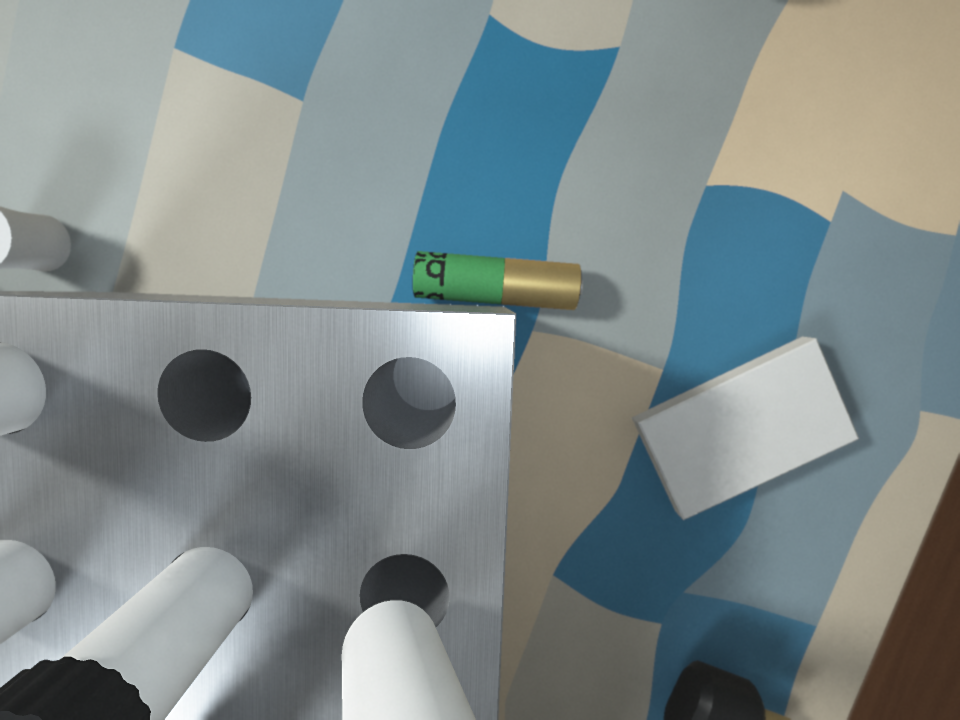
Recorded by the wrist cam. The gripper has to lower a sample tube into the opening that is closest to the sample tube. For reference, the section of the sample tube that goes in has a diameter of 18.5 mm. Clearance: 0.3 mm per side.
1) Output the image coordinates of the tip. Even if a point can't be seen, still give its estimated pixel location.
(390, 647)
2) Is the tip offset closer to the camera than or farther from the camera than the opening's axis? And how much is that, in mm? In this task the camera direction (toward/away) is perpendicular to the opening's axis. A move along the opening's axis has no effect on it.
Farther, 5 mm
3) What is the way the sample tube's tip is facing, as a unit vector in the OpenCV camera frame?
[-0.25, 0.08, 0.96]
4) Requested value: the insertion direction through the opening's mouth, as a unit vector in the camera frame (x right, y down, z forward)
[0.00, -0.11, 0.99]
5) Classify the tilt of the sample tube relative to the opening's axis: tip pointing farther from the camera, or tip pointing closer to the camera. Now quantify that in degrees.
Farther, 15°
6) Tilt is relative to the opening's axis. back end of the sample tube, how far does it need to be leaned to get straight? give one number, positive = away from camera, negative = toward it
+15°
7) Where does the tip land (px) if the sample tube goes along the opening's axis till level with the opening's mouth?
(399, 616)
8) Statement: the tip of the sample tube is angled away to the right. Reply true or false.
false
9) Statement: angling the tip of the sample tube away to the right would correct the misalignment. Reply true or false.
true
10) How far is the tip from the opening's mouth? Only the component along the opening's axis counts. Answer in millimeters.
11 mm
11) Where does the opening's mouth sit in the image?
(404, 596)
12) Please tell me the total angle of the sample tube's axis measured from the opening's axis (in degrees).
18°
